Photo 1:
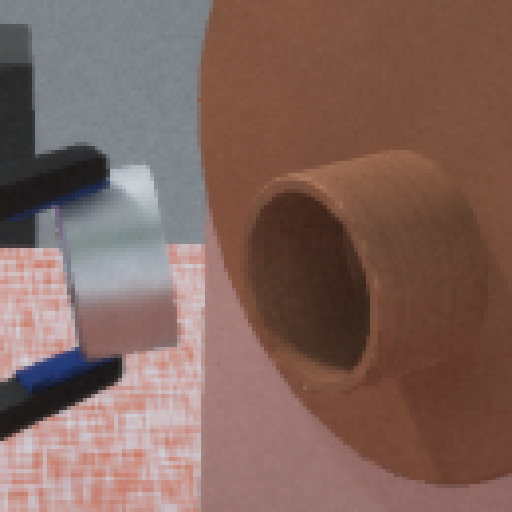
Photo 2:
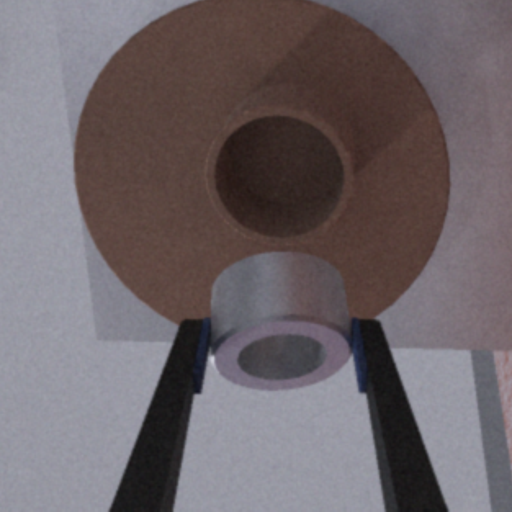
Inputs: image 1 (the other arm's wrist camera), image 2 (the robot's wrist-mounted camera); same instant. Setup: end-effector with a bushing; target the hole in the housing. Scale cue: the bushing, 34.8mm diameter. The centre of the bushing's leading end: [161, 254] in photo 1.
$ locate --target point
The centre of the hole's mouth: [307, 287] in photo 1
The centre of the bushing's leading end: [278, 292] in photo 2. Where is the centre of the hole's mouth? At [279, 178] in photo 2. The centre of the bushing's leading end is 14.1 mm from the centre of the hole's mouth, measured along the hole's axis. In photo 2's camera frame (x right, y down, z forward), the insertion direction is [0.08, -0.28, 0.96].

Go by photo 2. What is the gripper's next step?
Swing the bushing's tail end 14° to the left and 23° nearer to the camera, pivoting on its leading end. Move the bushing 7.2 mm to the left and 25.5 mm nearer to the camera. Then slide it straight in.
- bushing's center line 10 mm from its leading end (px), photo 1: [109, 264]
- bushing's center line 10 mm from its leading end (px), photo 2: [280, 326]
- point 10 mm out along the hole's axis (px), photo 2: [274, 192]
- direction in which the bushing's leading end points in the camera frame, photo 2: [-0.08, -0.66, 0.75]
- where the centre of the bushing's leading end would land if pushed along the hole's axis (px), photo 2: [283, 265]
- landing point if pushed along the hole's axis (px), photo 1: [222, 238]
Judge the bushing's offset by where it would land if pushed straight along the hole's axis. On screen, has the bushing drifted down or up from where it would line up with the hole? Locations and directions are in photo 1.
Up
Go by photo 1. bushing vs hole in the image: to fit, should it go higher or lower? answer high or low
low
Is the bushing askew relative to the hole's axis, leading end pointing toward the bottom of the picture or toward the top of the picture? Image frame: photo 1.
down
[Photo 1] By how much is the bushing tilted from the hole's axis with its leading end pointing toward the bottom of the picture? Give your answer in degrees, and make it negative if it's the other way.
5
